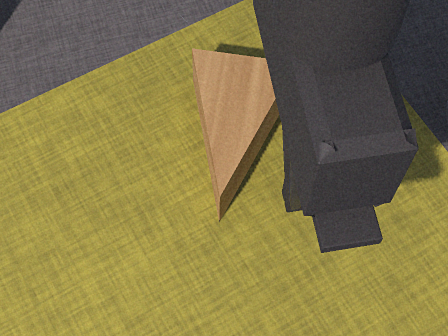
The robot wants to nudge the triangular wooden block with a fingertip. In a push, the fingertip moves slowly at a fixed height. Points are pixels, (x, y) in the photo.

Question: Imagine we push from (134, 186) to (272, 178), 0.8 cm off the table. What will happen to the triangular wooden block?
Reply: It slides, and turns counterclockwise by about 45° (seen from above).
